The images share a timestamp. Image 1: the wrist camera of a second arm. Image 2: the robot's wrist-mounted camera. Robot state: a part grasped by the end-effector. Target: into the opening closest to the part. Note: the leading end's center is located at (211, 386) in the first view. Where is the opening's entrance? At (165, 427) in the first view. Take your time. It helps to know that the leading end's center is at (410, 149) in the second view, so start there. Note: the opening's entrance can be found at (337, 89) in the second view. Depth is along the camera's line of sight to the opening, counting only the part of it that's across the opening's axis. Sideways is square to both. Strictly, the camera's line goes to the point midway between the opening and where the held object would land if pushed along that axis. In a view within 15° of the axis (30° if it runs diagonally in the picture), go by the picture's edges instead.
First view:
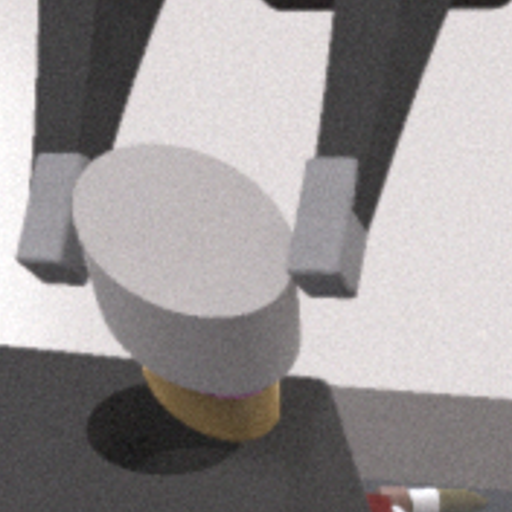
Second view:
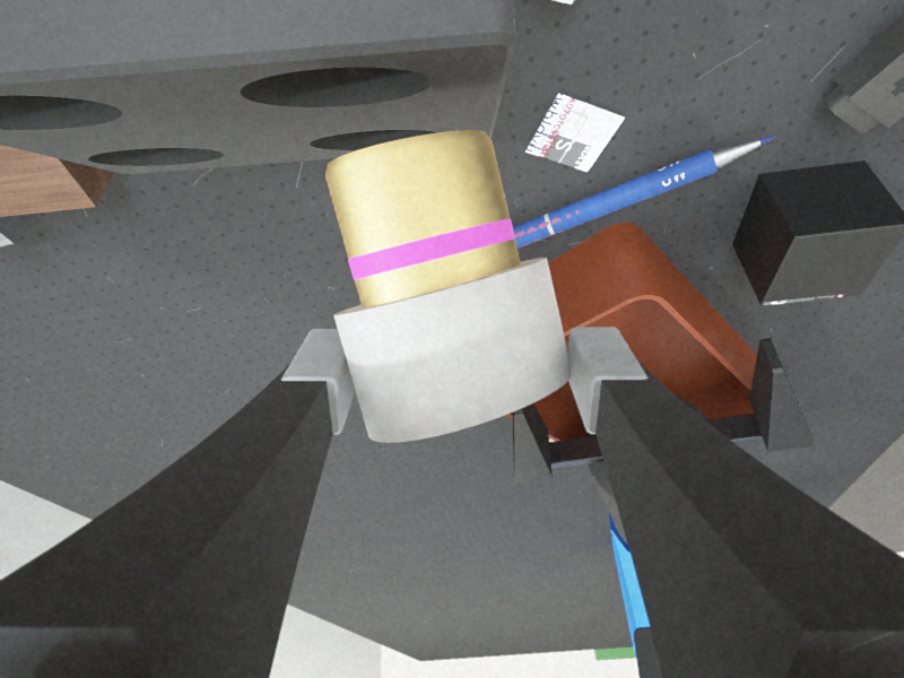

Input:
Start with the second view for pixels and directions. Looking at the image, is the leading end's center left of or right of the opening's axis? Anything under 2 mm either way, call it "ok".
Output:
right
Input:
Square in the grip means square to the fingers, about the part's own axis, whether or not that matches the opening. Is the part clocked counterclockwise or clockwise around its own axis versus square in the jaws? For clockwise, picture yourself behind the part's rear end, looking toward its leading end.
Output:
clockwise
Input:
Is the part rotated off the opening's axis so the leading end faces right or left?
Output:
left
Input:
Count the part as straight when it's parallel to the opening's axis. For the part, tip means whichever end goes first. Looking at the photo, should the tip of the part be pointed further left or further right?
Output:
It should be pointed further right.
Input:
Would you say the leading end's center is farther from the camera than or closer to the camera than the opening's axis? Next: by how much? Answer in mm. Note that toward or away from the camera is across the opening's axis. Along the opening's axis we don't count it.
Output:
closer, 4.8 mm
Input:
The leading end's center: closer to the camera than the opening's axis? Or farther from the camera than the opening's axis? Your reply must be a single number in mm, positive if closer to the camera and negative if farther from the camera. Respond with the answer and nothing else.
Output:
4.8
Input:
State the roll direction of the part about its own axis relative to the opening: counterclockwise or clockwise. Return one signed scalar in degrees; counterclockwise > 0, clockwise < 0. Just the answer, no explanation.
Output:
-28
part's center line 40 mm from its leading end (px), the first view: (187, 253)
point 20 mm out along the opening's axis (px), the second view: (348, 203)
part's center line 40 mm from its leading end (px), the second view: (465, 365)
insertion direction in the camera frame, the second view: [-0.07, -0.99, -0.15]
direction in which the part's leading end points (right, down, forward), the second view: [-0.25, -0.96, -0.15]
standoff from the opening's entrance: 12.0 mm
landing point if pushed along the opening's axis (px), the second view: (404, 78)
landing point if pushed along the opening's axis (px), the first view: (227, 421)
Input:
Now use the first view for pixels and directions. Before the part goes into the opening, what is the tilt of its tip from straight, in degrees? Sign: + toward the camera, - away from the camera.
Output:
-7°
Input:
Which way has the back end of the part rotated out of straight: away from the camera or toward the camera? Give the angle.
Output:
Toward the camera, 7°
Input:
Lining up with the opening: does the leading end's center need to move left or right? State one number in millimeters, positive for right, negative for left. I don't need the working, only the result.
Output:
-11.7
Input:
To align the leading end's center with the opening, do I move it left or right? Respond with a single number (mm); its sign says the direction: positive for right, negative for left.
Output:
-11.7
